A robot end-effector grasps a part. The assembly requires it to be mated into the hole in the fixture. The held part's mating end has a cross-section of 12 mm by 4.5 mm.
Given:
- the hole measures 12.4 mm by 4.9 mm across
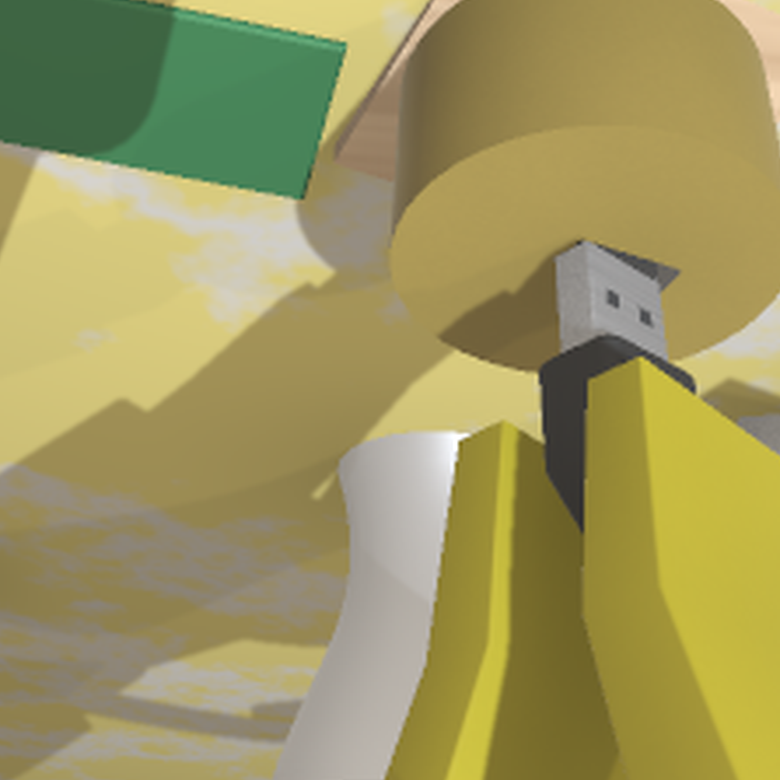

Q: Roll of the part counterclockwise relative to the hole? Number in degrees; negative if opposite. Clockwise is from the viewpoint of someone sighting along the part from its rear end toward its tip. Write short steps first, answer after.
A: Across its tip, its midline runs from [591, 278] to [624, 261]
Matched to the hole, that would run from [597, 280] to [618, 258]
So it's rolled about 20° clockwise
Final answer: -20
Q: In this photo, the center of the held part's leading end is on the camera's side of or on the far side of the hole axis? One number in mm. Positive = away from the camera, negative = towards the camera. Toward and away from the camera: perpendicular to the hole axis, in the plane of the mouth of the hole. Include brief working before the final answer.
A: Tip at [607, 269], hole at [620, 267]
Gap along the axis ≈ 0.6 mm
Pushed straight in, it lands at [607, 265]
Its miss has a component of 3.9 px towards the camera
Scale that way ≈ 5.75 px/mm
Offset = 3.9 / 5.75 = 0.7 mm
Final answer: -0.7
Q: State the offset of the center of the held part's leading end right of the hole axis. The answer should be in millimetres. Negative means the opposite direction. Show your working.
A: Tip at [607, 269], hole at [620, 267]
Gap along the axis ≈ 0.6 mm
Pushed straight in, it lands at [607, 265]
Its miss has a component of 13.0 px left
Scale that way ≈ 9.55 px/mm
Offset = 13.0 / 9.55 = 1.4 mm
Final answer: -1.4
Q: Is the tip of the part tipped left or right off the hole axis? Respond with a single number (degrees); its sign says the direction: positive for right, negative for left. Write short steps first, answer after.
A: Tip at [607, 269]
10 mm back along its center line: [615, 353]
If it were straight, that would be at [614, 350]
The difference has a component of 0.8 px right
At about 10.02 px/mm, that's 0.8 / 10.02 = 0.1 mm
Its rear end leans asin(0.1 / 10) = 1° that way, so its tip points left
Final answer: -1
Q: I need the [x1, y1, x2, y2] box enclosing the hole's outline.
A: [557, 238, 682, 295]
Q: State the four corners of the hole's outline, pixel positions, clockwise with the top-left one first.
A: [580, 238], [682, 270], [658, 295], [557, 265]
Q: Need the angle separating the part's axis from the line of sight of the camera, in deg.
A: 58°
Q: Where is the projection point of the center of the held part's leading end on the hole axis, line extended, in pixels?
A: [621, 272]
